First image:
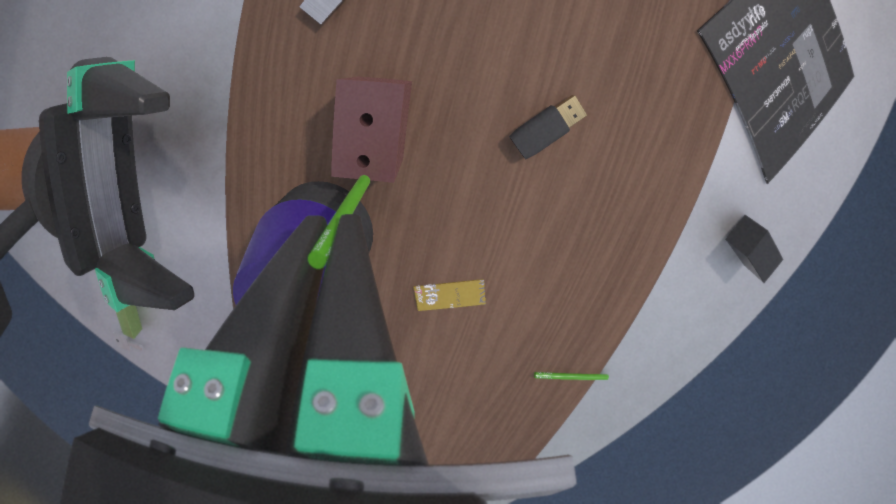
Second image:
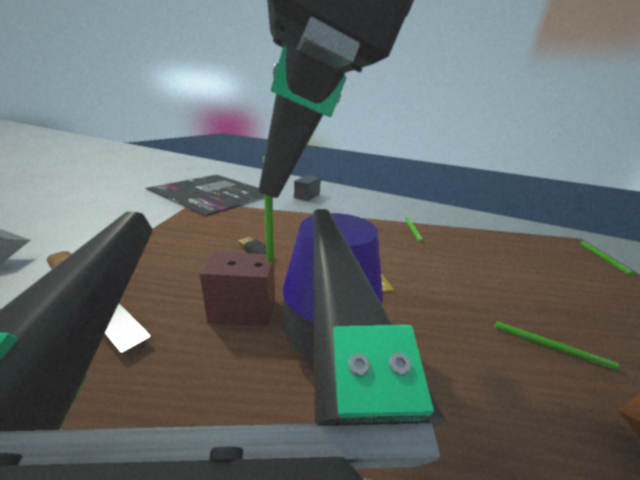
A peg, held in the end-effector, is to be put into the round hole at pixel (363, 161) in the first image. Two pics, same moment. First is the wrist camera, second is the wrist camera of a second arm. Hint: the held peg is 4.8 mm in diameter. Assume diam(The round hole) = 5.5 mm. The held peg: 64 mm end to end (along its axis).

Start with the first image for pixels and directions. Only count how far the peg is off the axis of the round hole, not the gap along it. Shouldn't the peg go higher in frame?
Yes

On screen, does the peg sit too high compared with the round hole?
No

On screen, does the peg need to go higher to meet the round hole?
Yes
